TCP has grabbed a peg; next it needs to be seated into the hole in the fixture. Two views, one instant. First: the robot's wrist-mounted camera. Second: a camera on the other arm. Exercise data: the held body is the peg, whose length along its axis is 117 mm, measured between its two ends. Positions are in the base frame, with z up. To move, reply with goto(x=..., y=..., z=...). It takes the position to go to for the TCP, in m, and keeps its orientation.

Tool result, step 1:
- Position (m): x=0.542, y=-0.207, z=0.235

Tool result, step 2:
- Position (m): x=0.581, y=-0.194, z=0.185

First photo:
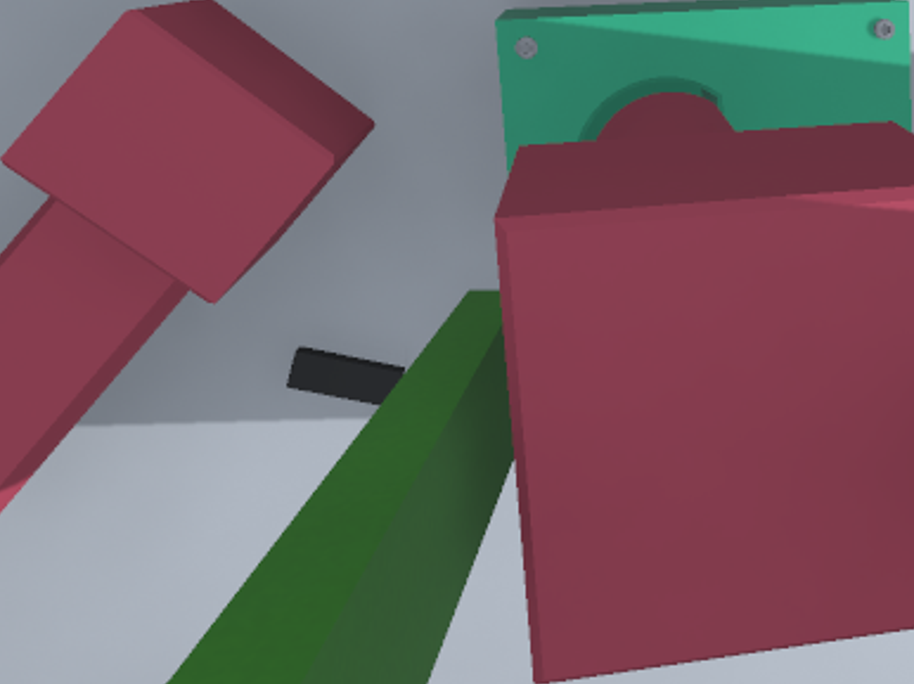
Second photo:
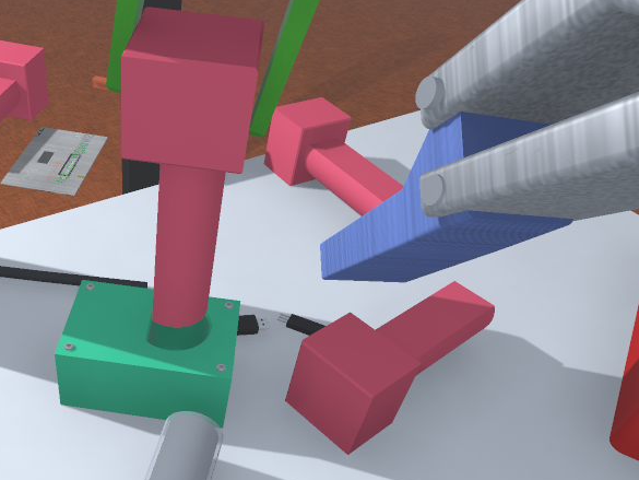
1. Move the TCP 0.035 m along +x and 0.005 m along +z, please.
goto(x=0.616, y=-0.194, z=0.190)
